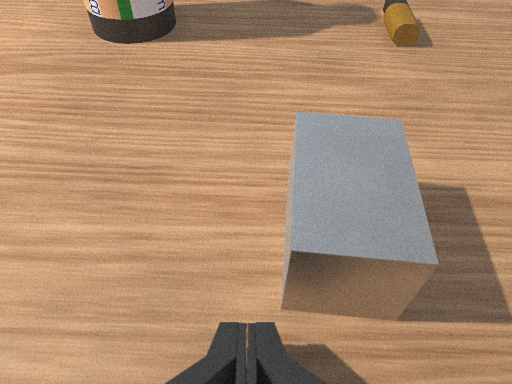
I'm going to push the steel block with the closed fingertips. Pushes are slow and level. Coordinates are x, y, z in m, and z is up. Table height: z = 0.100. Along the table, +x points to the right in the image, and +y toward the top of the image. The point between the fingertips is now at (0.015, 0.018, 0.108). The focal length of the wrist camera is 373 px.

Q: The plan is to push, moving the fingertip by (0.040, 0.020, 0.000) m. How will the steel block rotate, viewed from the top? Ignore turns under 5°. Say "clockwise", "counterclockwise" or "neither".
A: counterclockwise
